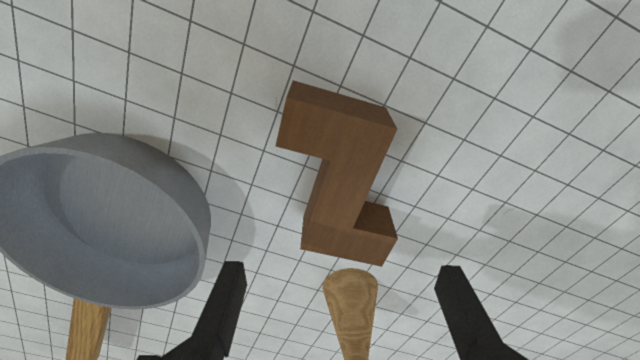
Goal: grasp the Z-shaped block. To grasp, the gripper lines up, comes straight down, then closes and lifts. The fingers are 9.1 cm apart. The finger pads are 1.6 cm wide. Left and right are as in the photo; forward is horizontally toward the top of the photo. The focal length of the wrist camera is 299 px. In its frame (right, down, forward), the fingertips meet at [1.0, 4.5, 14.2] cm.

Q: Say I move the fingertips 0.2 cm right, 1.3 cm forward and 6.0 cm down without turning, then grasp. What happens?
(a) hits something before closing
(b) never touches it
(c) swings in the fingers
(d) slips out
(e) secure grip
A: e

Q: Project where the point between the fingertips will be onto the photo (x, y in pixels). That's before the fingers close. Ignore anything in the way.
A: [340, 183]
